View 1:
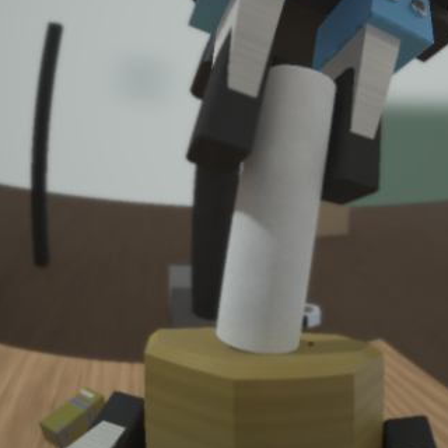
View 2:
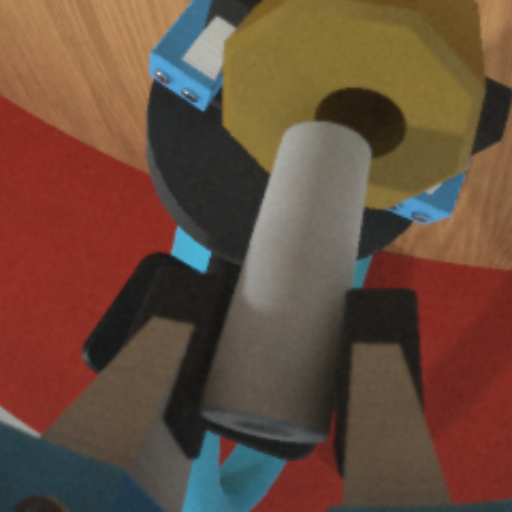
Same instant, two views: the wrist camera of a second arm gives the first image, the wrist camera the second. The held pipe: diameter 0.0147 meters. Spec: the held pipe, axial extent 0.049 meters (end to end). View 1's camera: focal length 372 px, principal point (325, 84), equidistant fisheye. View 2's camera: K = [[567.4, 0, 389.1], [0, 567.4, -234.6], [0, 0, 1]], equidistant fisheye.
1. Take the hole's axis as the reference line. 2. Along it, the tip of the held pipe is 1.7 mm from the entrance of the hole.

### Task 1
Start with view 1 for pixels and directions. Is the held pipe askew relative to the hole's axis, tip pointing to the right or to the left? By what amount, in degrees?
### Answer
left, 6 degrees

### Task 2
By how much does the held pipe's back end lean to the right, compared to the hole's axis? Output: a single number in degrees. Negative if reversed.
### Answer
6

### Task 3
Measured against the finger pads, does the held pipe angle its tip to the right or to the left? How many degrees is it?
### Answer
right, 4 degrees

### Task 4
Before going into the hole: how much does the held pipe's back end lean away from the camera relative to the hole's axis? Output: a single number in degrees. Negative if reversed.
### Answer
-11

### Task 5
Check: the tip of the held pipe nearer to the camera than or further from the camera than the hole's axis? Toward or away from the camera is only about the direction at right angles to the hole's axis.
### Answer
nearer

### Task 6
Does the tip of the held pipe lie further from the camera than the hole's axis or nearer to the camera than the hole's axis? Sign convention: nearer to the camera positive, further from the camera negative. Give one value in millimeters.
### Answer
6.5

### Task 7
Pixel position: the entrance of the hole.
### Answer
(275, 342)

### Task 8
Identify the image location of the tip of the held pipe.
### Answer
(257, 338)

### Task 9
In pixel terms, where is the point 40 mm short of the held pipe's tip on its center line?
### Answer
(290, 126)

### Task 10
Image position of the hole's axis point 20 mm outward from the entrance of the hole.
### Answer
(277, 246)

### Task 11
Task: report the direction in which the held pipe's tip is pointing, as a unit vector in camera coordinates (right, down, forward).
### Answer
[-0.14, 0.93, -0.35]

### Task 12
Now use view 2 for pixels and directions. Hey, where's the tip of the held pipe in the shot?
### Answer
(326, 149)

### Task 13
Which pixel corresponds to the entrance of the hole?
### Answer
(359, 124)

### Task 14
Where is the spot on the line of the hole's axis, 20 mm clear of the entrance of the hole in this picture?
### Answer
(336, 203)

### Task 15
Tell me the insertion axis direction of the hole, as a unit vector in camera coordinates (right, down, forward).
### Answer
[0.11, 0.01, 0.99]

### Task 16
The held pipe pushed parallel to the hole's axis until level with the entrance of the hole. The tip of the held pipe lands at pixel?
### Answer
(328, 143)

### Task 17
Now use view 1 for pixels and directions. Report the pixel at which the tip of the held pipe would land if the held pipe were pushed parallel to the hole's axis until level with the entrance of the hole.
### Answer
(257, 347)

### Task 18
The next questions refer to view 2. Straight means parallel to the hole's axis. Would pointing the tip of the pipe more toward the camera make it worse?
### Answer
Yes
